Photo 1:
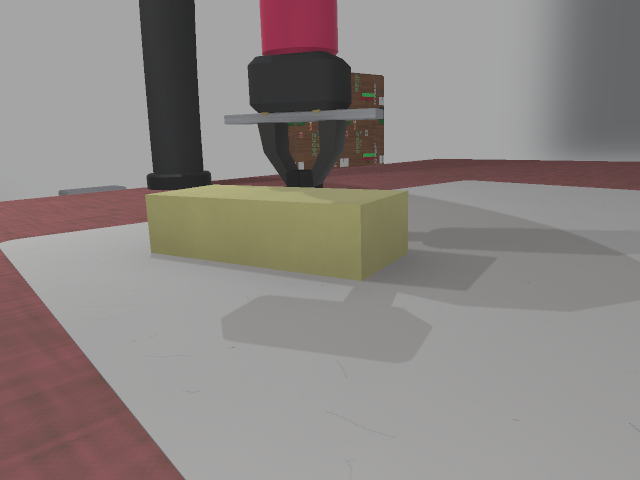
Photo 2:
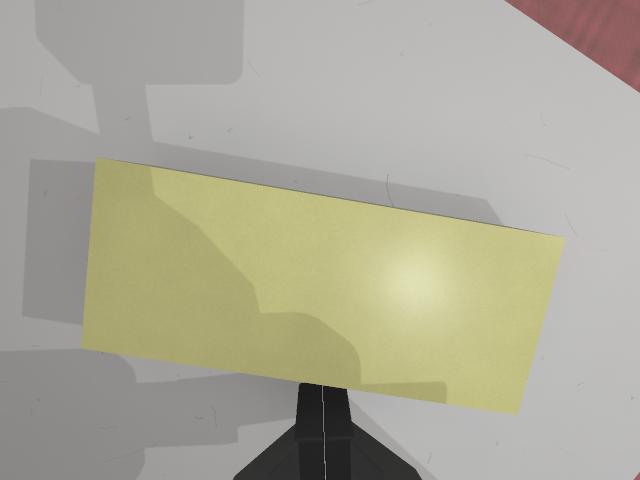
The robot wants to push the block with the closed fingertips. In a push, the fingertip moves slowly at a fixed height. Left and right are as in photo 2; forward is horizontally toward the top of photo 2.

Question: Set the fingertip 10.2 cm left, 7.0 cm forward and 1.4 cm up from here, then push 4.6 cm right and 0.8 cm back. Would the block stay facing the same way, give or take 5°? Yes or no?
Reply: Yes
